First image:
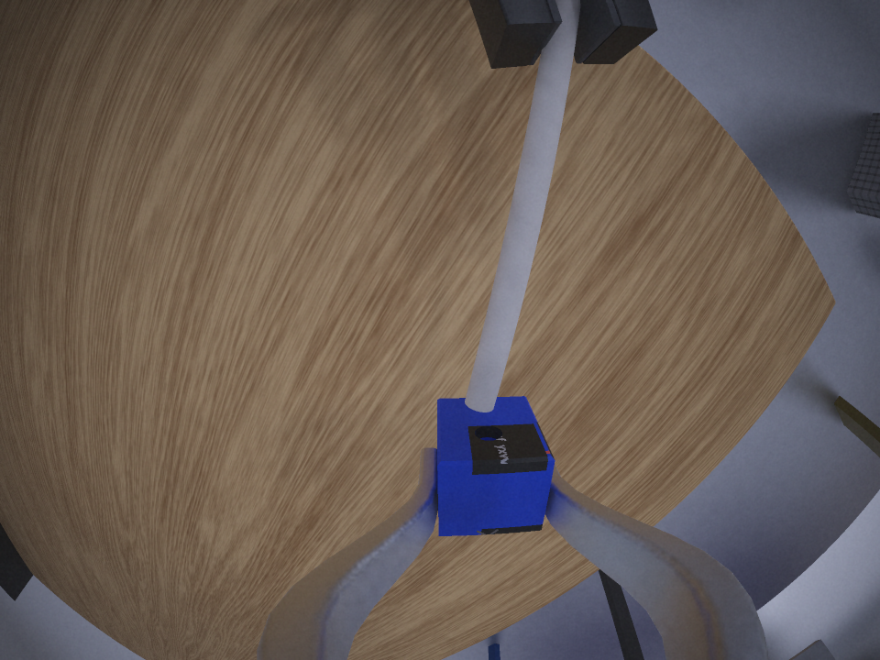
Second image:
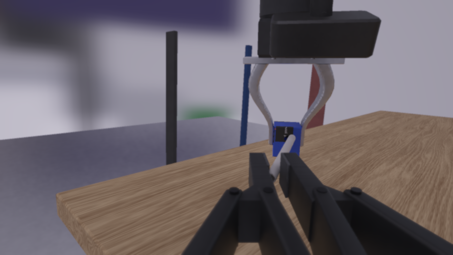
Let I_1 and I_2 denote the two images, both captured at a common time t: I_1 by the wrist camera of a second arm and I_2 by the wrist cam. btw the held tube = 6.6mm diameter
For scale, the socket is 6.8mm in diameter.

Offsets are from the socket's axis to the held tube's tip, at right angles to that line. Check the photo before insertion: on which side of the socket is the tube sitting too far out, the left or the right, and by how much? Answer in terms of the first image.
The left, 2.5 mm

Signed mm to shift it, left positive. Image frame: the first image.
-2.5 mm

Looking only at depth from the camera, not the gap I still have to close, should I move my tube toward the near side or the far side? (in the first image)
Toward the far side.

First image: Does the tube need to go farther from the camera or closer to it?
Farther from the camera, by 4.7 mm.

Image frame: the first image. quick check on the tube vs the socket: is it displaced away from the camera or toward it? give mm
toward the camera, 4.7 mm

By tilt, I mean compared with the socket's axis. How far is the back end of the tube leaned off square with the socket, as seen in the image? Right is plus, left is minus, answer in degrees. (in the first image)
12°

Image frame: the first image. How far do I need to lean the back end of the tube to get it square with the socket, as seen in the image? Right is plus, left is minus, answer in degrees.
-12°

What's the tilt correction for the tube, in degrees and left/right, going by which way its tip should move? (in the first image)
12° right
